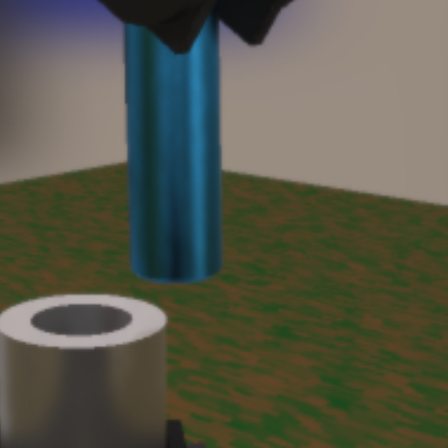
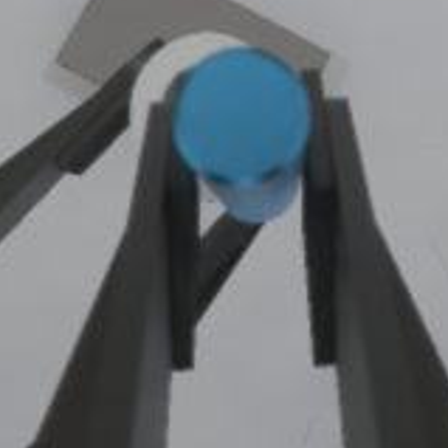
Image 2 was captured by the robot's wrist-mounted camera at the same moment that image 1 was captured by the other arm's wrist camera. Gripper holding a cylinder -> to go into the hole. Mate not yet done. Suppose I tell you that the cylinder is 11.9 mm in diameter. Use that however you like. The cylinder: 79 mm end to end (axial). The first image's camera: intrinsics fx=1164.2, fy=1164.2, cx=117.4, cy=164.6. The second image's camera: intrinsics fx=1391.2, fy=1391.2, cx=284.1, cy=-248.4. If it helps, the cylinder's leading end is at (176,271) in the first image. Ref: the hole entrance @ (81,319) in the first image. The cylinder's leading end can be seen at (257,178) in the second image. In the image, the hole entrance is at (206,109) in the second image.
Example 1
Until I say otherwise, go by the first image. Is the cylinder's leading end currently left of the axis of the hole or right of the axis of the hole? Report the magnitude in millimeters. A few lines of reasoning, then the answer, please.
Leading end at (176,271), hole at (81,319)
Gap along the axis ≈ 6.8 mm
Pushed straight in, it lands at (176,322)
Its miss has a component of 94.9 px right
Scale that way ≈ 7.66 px/mm
Offset = 94.9 / 7.66 = 12.4 mm
Answer: Right, 12.4 mm
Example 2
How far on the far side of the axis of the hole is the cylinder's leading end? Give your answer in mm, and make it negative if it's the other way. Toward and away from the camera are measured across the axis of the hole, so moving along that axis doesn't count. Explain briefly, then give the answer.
Leading end at (176,271), hole at (81,319)
Gap along the axis ≈ 6.8 mm
Pushed straight in, it lands at (176,322)
Its miss has a component of 3.8 px toward the camera
Scale that way ≈ 2.41 px/mm
Offset = 3.8 / 2.41 = 1.6 mm
Answer: -1.6
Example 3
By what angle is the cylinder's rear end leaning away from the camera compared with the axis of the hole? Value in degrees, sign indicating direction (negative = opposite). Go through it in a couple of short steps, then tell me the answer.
If it were straight, the cylinder would be seen about 74° from end-on
It's seen about 74° from end-on
Its rear end leans 74 - 74 = 0°
Answer: 0
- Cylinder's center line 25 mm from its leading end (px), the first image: (172,78)
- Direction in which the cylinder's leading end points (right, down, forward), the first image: [0.03, 0.98, 0.19]
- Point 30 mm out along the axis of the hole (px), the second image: (199,83)
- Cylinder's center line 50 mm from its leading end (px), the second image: (248,145)
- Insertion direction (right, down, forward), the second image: [-0.02, 0.35, 0.94]
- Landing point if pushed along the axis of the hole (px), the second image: (257,181)
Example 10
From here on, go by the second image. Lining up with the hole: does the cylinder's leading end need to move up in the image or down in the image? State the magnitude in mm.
Up, 10.0 mm
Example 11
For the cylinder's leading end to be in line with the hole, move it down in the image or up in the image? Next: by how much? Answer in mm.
Up, 10.0 mm
